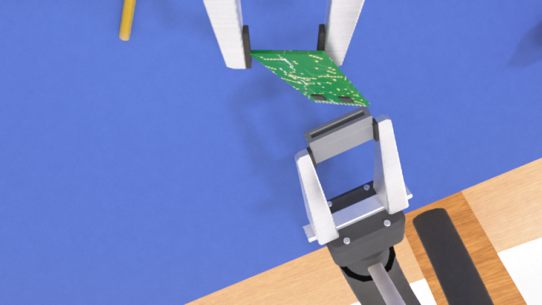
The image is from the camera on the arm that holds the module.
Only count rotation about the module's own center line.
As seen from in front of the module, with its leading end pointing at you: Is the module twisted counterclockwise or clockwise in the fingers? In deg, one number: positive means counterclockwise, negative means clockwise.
12
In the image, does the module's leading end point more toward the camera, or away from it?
Away
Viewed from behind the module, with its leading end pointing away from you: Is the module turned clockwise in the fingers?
Yes
